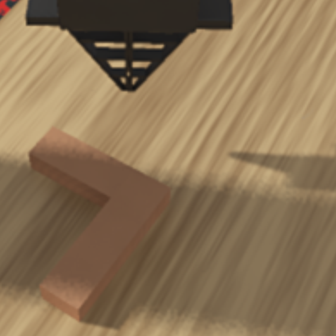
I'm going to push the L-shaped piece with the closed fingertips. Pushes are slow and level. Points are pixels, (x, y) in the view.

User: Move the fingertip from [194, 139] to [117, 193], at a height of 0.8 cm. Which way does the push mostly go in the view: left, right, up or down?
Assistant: left

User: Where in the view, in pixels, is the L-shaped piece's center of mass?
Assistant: [97, 211]

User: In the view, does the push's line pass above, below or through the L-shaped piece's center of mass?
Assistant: Through it

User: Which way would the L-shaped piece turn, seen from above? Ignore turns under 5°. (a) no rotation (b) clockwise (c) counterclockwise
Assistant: a
